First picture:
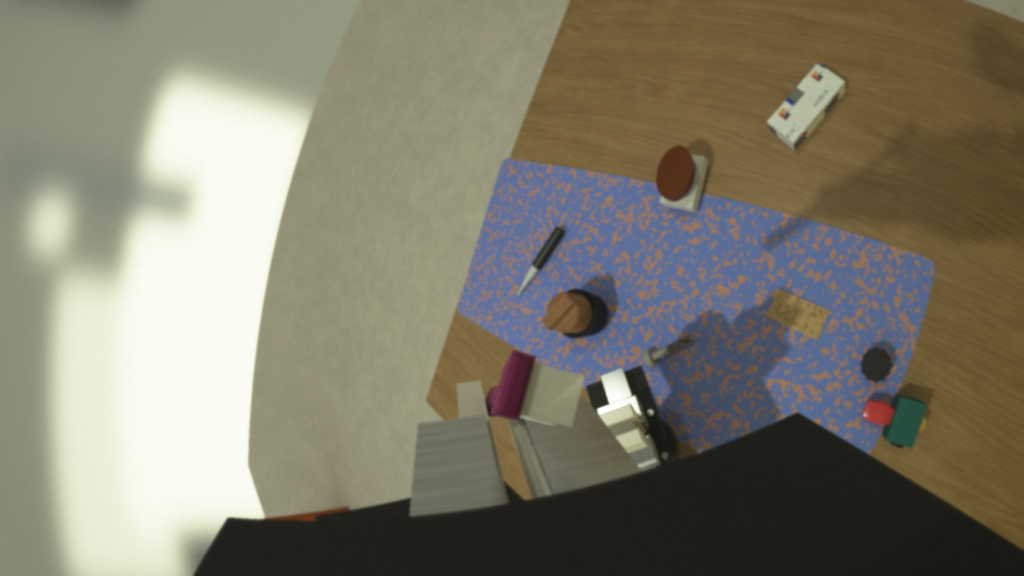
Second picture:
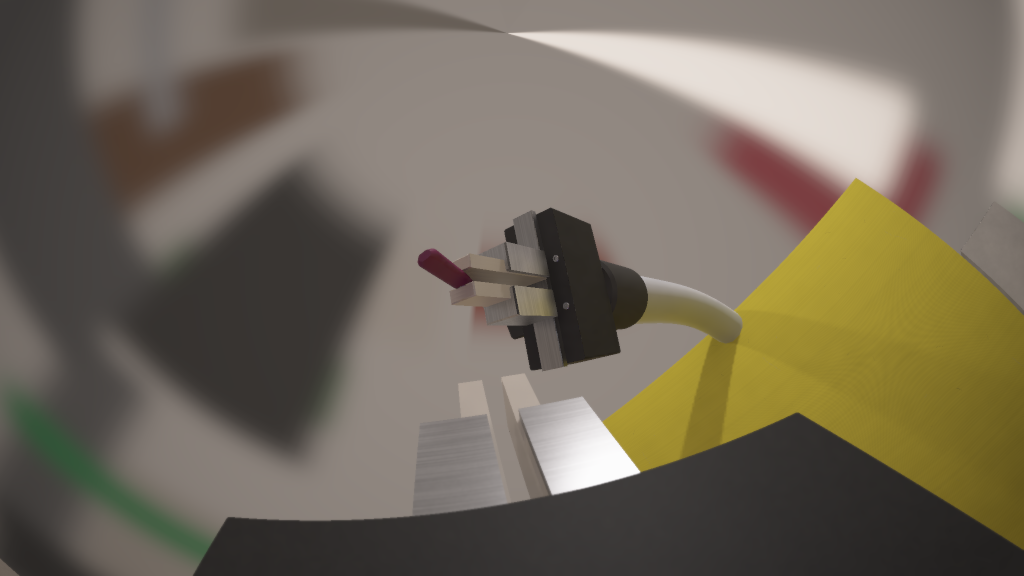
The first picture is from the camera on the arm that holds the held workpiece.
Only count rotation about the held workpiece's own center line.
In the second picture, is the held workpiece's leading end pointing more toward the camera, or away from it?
toward

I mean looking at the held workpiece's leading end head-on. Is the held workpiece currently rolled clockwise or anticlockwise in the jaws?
anticlockwise

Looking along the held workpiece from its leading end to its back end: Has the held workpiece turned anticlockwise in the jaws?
yes
